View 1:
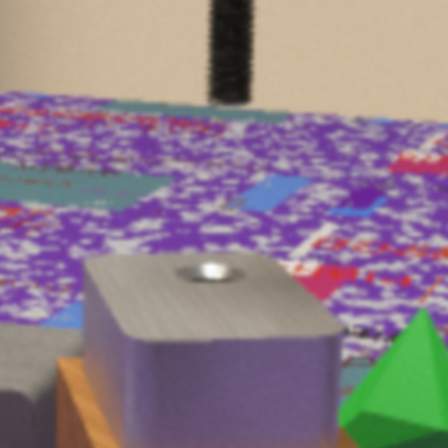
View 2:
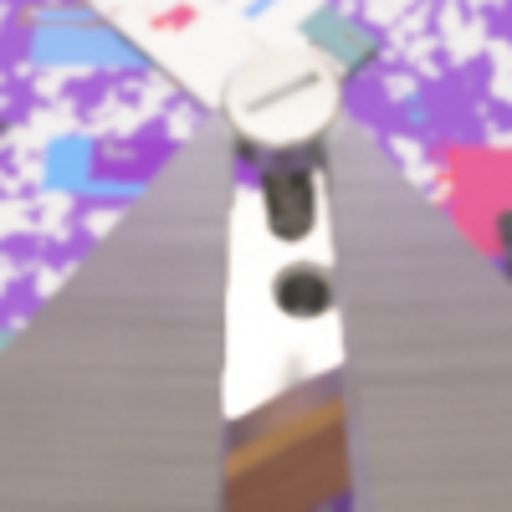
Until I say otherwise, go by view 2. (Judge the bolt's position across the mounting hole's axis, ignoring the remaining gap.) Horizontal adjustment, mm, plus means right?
3 mm
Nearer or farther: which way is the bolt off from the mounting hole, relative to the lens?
Nearer
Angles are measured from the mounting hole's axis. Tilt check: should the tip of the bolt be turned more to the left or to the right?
left
